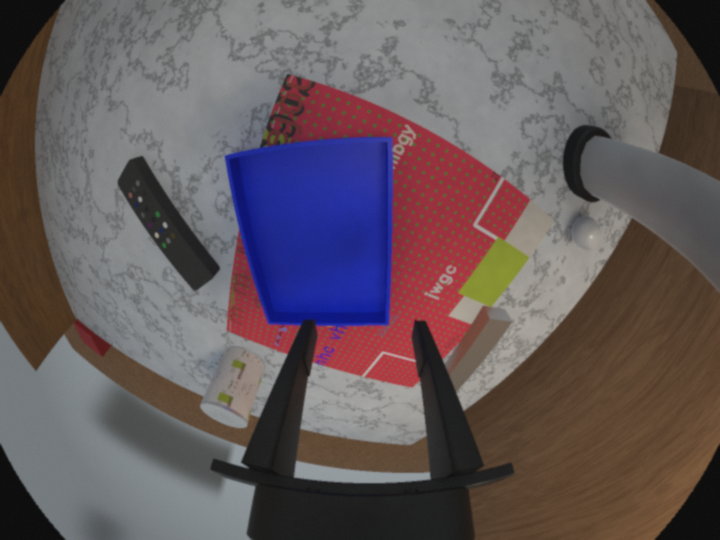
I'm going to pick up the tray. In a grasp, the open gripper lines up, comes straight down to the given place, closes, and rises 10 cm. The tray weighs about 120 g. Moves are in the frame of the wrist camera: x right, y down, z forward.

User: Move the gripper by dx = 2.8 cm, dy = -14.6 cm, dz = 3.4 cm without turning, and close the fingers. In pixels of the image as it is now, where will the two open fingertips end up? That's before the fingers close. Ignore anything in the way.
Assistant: (360, 138) and (432, 141)

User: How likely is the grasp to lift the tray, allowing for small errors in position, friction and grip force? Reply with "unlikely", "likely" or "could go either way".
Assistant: unlikely

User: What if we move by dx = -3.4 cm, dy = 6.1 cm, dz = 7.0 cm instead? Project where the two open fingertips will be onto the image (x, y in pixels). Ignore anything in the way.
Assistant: (296, 370) and (359, 373)

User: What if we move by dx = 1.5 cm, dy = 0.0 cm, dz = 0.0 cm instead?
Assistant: (339, 327) and (435, 327)
